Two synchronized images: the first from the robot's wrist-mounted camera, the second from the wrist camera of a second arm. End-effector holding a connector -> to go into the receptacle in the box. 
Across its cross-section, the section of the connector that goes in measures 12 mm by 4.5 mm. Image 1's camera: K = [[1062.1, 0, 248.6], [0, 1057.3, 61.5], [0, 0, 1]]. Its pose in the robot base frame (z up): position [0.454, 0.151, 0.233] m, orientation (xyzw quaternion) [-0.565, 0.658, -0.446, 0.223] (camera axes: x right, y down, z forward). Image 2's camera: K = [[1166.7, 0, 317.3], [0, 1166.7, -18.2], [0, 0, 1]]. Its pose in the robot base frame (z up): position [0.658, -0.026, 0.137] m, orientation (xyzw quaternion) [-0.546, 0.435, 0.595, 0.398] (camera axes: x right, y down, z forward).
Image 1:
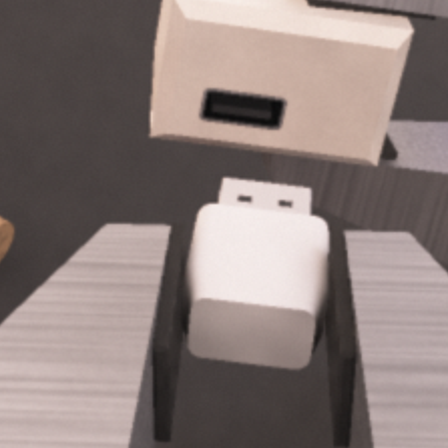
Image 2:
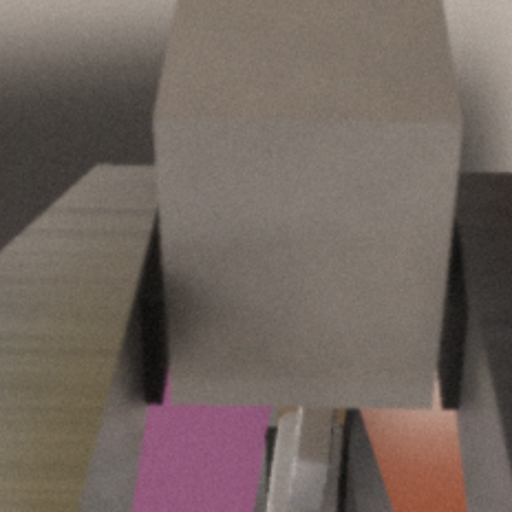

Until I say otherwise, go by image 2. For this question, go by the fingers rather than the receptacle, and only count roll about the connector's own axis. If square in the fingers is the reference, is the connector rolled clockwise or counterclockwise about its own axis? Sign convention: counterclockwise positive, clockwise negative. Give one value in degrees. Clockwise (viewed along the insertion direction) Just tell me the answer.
-5
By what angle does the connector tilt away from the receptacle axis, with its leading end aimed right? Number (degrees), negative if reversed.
+5
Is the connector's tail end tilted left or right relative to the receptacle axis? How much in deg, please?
5° left
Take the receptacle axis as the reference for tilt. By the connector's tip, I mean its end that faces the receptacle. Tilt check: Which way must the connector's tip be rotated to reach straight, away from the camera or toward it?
The tip must be rotated 8° away from the camera.
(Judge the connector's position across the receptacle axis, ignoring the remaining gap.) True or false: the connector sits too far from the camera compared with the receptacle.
False
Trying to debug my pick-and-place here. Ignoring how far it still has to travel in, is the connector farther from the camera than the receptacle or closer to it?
Closer
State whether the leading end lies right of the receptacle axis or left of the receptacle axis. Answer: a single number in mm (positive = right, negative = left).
-2
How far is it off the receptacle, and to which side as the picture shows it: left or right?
2 mm to the left
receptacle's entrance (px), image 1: (243, 109)
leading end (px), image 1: (265, 197)
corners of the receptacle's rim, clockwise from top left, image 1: (207, 90), (284, 100), (278, 127), (201, 117)
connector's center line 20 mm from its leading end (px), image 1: (257, 273)
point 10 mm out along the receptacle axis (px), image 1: (246, 140)
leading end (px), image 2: (316, 418)
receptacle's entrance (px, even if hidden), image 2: (339, 247)
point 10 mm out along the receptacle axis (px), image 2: (337, 307)
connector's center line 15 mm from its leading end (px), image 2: (305, 477)
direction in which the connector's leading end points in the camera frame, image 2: [0.10, -0.77, -0.63]
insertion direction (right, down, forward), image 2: [0.02, -0.85, -0.52]
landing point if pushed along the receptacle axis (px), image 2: (321, 254)
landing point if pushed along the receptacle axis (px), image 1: (252, 98)
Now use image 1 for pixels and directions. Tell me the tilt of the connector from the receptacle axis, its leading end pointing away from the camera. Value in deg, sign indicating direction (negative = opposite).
+7
